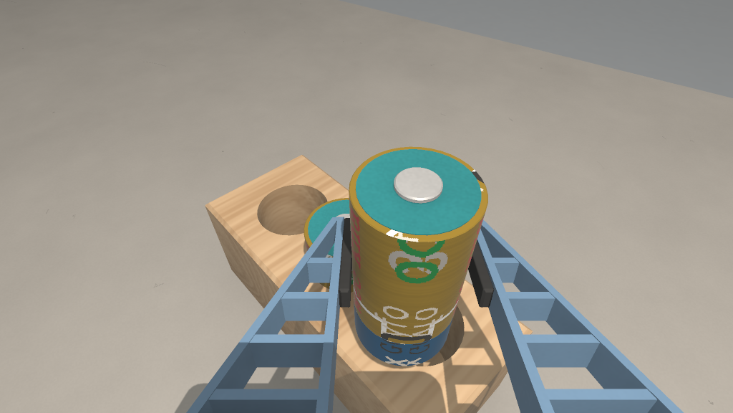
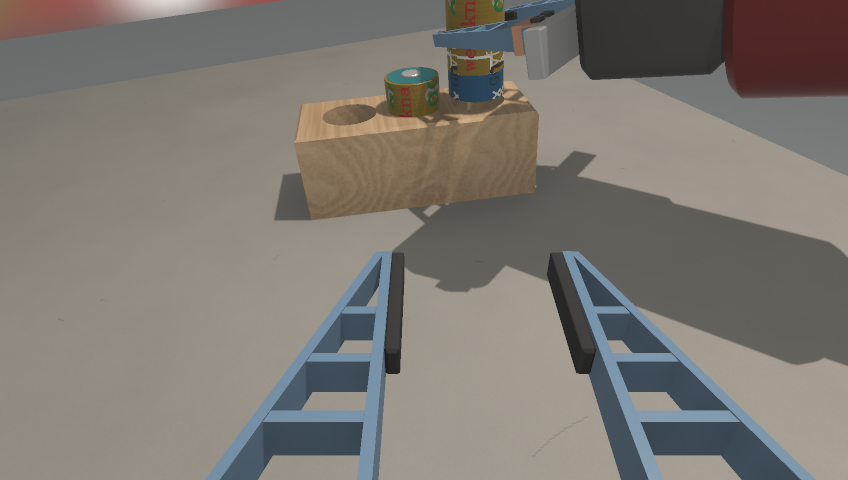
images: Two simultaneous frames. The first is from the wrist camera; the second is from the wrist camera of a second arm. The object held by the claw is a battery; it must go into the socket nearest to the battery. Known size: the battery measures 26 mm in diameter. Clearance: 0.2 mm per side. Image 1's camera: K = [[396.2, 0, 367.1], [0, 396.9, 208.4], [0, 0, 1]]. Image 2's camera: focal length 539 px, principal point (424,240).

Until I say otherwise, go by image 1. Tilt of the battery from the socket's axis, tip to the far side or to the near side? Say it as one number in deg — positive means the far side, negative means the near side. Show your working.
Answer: If it were straight, the battery would be seen about 29° from end-on
It's seen about 29° from end-on
Its top leans 29 - 29 = 0°
=> 0

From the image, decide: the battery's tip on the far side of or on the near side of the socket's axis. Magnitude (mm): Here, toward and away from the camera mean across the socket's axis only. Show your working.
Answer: Image 1: tip at (401,320), socket at (418,321)
Image 2: tip at (476,92), socket at (477,99)
Let g be the gap along the axis, d the offset away from image 1's camera, and s the offset to the right in image 1
s ≈ -4.8 mm
In image 1 it looks -0.7 mm out along the axis: 0.49 g + 0.87 d + 0.04 s = -0.7
In image 2 it looks 3.3 mm out along the axis: 0.94 g + 0.24 d + 0.26 s = 3.3
Solving: g = 5.8 mm, d = -3.9 mm
=> 3.9 mm to the near side

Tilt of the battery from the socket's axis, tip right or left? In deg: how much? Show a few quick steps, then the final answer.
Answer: Tip at (401,320)
50 mm back along its center line: (417,187)
If it were straight, that would be at (417,187)
The difference has a component of 0.0 px right
At about 5.36 px/mm, that's 0.0 / 5.36 = 0.0 mm
Its top leans asin(0.0 / 50) = 0° that way
=> 0°
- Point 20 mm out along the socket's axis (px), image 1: (425,283)
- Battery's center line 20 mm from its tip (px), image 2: (475,50)
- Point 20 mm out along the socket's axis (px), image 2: (476,58)
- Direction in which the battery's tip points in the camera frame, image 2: [0.07, 0.82, 0.57]
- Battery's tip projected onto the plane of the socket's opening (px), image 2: (476,104)
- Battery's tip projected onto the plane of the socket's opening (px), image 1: (400,330)
